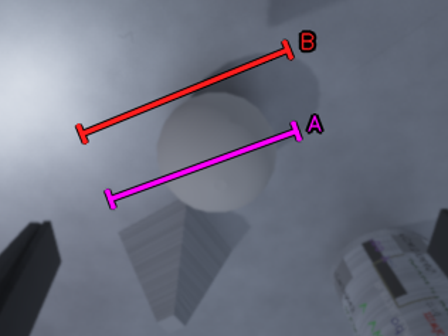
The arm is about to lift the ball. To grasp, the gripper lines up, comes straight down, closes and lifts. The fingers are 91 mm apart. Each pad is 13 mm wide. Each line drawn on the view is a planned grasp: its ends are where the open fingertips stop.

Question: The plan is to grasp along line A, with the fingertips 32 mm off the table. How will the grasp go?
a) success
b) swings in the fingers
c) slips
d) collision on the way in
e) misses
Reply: a
